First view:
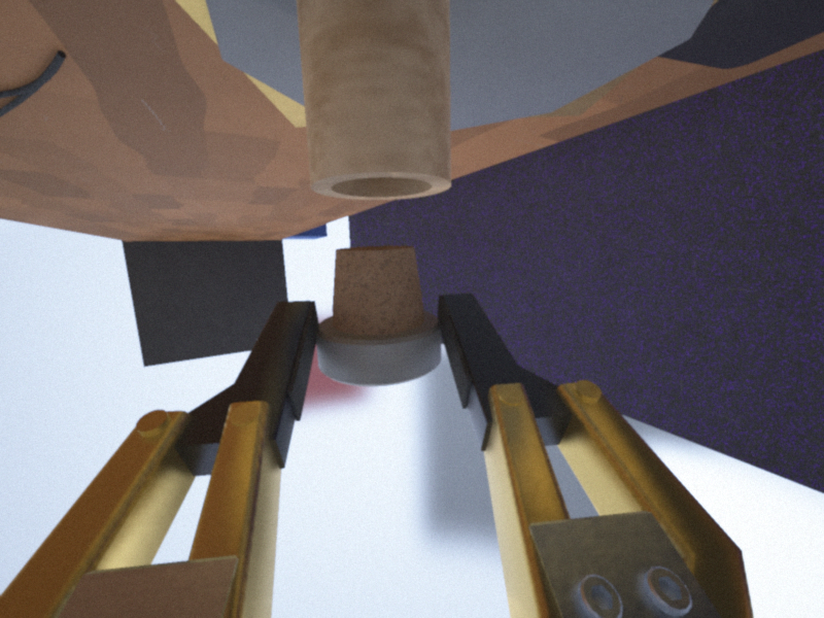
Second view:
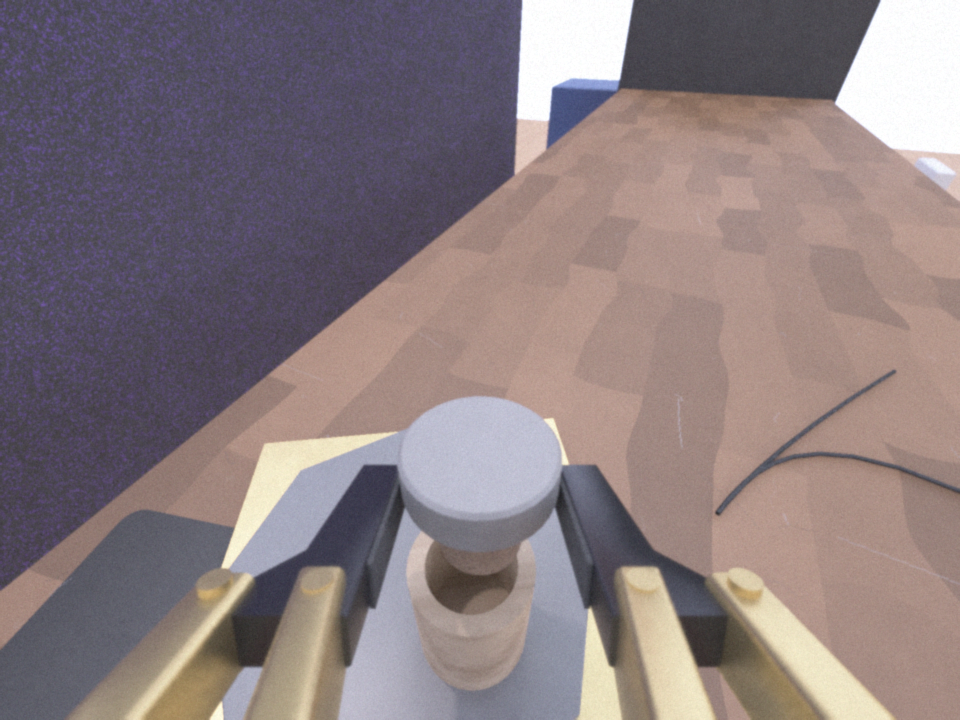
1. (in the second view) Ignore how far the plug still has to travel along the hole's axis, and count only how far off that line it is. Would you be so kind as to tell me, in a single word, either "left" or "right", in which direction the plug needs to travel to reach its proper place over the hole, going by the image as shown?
left
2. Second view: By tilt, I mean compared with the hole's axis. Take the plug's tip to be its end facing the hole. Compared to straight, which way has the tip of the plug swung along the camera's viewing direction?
Toward the camera
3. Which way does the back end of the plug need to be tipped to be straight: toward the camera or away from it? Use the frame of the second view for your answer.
The back end needs to be tipped toward the camera.
